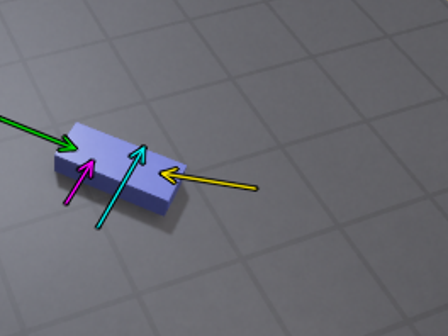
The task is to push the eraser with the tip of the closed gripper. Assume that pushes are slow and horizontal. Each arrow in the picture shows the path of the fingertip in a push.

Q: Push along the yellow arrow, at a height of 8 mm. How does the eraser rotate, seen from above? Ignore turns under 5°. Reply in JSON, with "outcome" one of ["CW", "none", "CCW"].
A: {"outcome": "none"}
